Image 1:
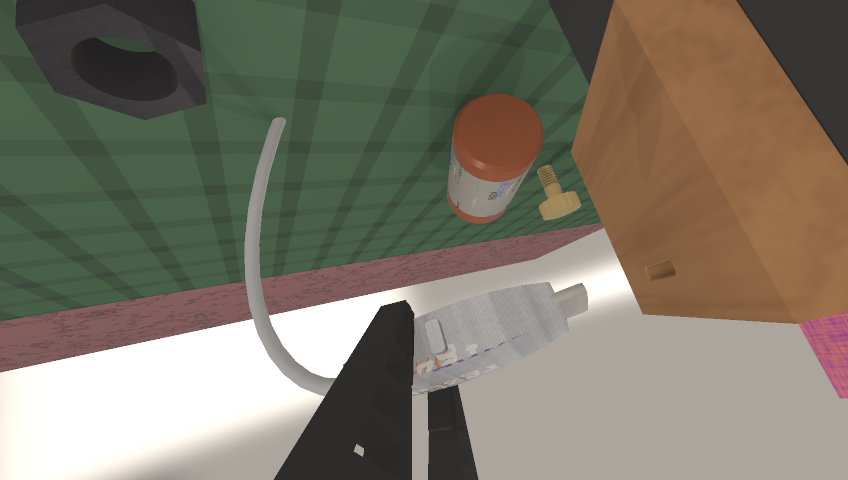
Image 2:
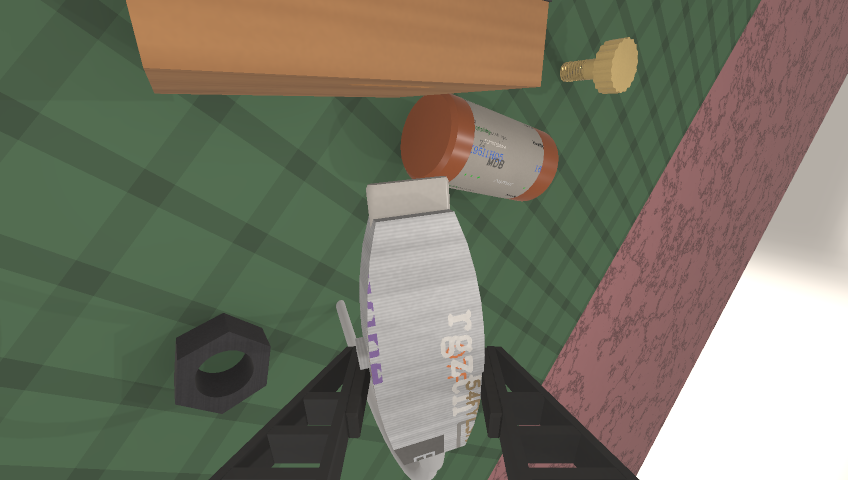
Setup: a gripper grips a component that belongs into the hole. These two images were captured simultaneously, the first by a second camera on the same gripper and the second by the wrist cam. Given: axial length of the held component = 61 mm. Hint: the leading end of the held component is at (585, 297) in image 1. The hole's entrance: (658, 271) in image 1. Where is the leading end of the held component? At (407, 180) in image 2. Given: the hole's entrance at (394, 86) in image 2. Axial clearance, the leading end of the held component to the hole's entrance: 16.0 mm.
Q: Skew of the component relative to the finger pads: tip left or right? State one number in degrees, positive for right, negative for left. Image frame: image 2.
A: -4
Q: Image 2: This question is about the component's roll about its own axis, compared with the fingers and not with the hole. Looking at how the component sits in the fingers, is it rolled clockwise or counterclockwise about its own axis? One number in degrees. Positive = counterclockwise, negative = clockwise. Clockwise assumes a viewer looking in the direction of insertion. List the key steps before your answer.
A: Across its tip, its midline runs from (368, 184) to (445, 176)
Square in the fingers, that would run from (368, 183) to (447, 177)
So it's rolled about 17° clockwise
Answer: -17
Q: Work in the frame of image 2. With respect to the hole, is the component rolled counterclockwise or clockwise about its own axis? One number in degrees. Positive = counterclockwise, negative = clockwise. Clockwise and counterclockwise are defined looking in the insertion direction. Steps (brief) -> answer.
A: Across its tip, its midline runs from (368, 184) to (445, 176)
Matched to the hole, that would run from (372, 185) to (439, 175)
So it's rolled about 18° counterclockwise
Answer: 18
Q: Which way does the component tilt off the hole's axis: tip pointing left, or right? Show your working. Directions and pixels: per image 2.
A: Tip at (407, 180)
50 mm back along its center line: (426, 402)
If it were straight, that would be at (413, 393)
The difference has a component of 12.8 px right
At about 4.35 px/mm, that's 12.8 / 4.35 = 2.9 mm
Its tail end leans asin(2.9 / 50) = 3° that way, so its tip points left
Answer: Left
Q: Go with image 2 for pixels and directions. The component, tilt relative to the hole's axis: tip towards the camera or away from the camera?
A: Away
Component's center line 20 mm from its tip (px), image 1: (504, 328)
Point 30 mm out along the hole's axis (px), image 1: (524, 310)
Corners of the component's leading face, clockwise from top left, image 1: (581, 281), (587, 291), (588, 311), (583, 301)
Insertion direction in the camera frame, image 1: [0.92, -0.33, -0.21]
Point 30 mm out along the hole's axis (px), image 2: (400, 250)
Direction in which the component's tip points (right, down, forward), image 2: [-0.07, -0.96, -0.29]
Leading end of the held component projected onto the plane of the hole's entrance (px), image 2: (405, 85)
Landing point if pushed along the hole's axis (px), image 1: (658, 275)
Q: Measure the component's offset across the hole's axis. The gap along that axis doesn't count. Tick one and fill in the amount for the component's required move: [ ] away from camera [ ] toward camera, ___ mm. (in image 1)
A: Toward camera, 1.5 mm
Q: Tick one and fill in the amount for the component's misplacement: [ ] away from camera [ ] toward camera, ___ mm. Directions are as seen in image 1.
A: Away from camera, 1.5 mm
